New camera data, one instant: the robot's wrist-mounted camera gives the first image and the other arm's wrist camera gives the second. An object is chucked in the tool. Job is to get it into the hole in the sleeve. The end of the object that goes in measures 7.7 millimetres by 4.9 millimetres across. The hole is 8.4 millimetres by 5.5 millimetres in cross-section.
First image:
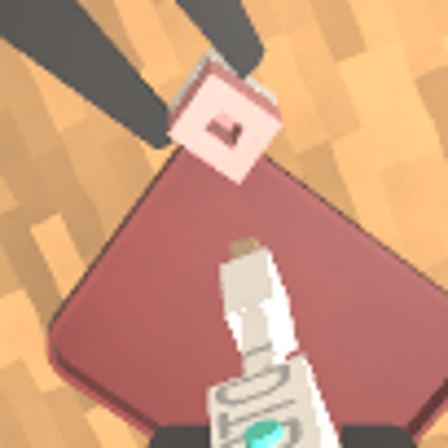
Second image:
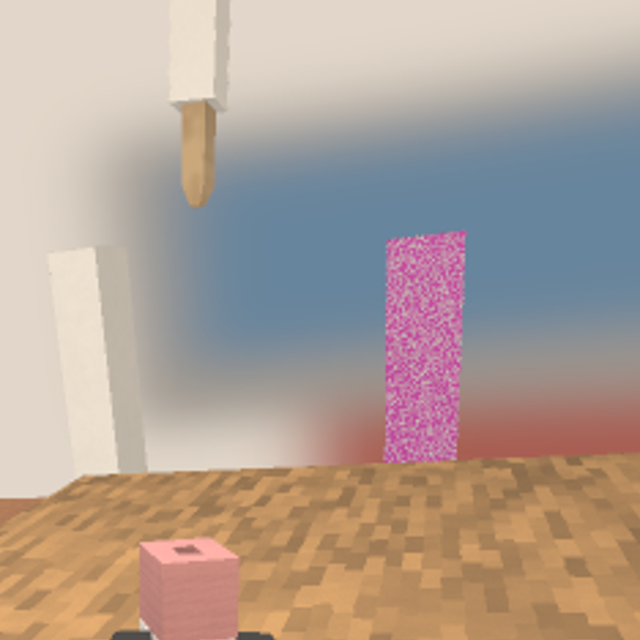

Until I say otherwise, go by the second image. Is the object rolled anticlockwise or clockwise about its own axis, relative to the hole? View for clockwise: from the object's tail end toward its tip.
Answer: Clockwise

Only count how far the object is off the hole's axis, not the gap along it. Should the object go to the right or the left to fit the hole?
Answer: It should go to the left.

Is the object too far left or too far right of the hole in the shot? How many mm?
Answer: Right, 1.4 mm

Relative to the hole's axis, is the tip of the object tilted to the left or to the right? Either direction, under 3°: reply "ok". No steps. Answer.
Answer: ok

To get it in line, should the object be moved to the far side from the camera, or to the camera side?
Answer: To the camera side, 5.9 mm.

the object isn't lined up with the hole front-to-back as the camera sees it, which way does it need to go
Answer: forward, toward the camera
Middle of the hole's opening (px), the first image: x=225, y=129
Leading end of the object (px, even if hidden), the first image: x=248, y=248
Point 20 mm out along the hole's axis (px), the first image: x=227, y=152
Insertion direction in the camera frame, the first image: [0.01, -0.46, 0.89]
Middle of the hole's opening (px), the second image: x=187, y=549
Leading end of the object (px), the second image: x=196, y=206
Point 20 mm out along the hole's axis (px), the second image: x=188, y=458
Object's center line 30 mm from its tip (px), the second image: x=200, y=31
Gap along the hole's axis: 69.2 mm
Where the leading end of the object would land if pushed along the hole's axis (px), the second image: x=193, y=543
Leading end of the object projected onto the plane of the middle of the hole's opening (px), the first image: x=236, y=153
